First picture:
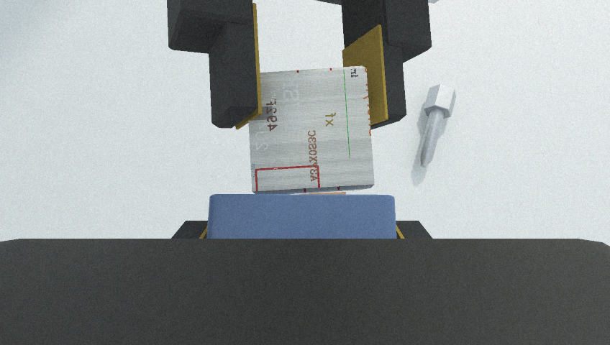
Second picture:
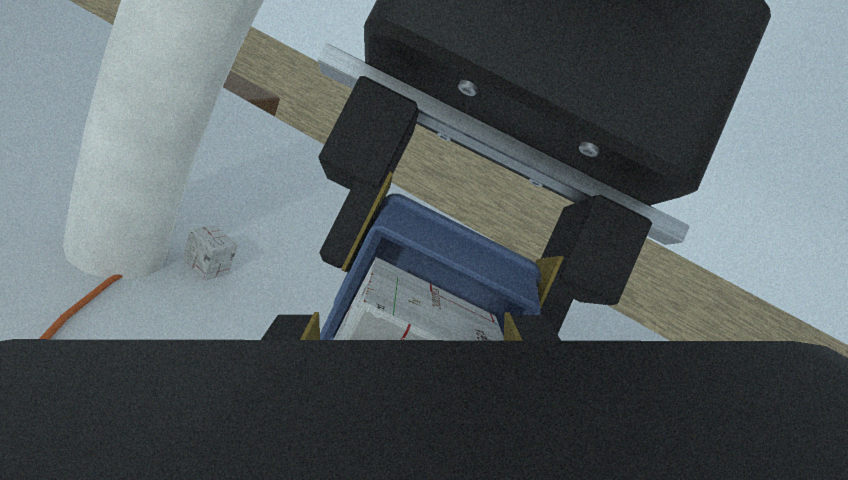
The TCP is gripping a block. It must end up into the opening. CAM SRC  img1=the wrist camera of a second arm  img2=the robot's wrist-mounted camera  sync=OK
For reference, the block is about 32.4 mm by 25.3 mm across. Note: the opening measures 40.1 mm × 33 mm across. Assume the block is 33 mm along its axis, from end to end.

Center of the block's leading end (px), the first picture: (313, 192)
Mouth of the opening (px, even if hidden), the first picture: (303, 207)
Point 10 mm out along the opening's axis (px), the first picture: (303, 174)
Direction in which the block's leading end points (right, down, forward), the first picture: [0.06, 1.00, -0.07]
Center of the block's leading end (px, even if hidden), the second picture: (412, 329)
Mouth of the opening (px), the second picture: (424, 327)
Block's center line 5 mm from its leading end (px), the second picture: (412, 337)
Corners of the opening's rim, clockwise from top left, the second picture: (380, 239), (526, 313), (464, 407), (330, 341)
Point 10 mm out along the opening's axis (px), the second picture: (419, 349)
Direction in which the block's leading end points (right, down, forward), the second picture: [-0.01, -0.23, 0.97]
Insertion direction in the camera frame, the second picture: [0.13, -0.36, 0.92]
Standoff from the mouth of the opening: 0.0044 m
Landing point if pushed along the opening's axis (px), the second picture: (415, 320)
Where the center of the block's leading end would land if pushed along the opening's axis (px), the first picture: (313, 207)

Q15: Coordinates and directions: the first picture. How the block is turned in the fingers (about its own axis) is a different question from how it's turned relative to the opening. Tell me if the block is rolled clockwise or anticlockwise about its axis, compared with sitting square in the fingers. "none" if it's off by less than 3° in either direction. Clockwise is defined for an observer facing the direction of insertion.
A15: Clockwise

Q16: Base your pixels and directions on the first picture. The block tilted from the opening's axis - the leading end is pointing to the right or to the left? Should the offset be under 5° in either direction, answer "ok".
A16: ok

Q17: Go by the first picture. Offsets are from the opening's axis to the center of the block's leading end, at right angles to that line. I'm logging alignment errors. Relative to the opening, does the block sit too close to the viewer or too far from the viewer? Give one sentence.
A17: It sits too close to the viewer.

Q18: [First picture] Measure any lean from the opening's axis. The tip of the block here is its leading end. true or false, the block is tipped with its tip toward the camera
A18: false

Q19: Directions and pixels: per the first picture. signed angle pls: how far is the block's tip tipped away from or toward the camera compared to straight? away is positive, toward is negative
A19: +11°

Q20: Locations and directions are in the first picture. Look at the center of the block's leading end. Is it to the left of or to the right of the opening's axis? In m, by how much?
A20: 0.0031 m right
